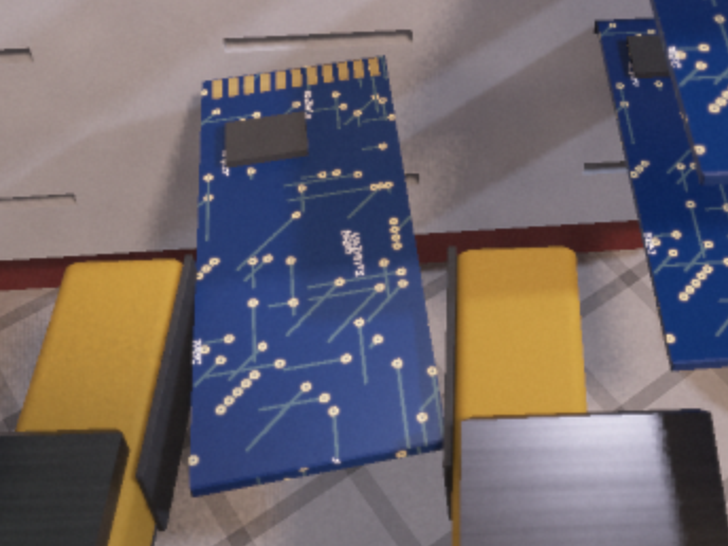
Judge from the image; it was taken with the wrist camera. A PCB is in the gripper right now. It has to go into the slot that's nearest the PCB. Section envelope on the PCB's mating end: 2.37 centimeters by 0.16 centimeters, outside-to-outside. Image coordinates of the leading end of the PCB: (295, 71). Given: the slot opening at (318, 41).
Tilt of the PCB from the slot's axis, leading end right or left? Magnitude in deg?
Left, 5°

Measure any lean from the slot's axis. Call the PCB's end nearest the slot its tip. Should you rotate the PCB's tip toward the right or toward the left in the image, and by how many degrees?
Toward the right, 5°
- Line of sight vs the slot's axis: 42°
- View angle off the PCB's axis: 39°
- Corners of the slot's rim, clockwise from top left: (222, 38), (412, 29), (412, 43), (225, 52)

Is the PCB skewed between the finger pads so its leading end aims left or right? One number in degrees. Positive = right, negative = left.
-10
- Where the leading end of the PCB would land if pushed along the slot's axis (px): (296, 56)
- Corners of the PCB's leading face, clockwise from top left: (202, 80), (385, 54), (386, 63), (204, 89)

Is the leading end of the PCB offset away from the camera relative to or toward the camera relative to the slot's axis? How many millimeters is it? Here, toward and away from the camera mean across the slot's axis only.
Away, 3.0 mm

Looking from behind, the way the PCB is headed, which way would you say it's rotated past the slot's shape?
Counterclockwise.

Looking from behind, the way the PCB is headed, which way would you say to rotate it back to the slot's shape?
Clockwise.

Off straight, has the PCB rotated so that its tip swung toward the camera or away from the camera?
Away from the camera

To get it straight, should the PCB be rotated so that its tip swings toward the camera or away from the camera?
Toward the camera
